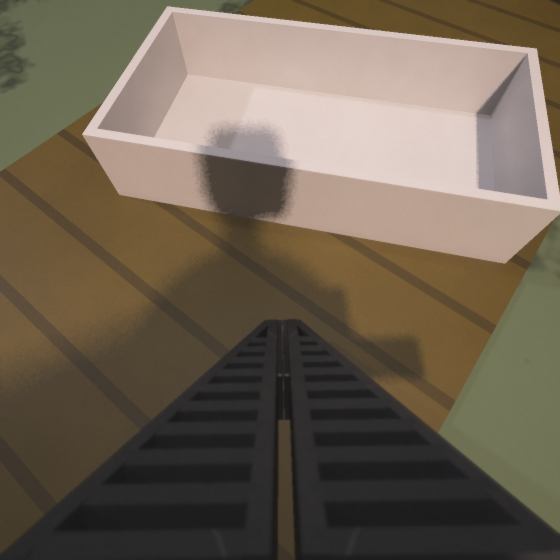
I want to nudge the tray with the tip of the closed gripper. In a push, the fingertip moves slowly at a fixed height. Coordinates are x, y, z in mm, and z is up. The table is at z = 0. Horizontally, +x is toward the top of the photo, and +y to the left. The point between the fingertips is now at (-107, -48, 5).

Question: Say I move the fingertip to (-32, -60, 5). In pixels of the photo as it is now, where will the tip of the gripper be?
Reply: (309, 174)

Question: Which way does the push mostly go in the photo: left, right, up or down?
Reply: up

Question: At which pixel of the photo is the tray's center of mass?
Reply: (320, 134)

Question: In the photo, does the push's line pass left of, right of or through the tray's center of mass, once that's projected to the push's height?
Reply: Through it

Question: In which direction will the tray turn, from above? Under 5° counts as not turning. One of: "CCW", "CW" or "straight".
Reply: straight

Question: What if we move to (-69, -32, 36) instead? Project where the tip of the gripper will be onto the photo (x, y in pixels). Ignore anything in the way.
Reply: (234, 193)

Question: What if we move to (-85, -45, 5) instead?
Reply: (275, 282)

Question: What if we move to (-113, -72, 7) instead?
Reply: (356, 354)

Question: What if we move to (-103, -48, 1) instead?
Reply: (282, 331)

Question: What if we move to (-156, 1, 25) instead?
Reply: (76, 512)
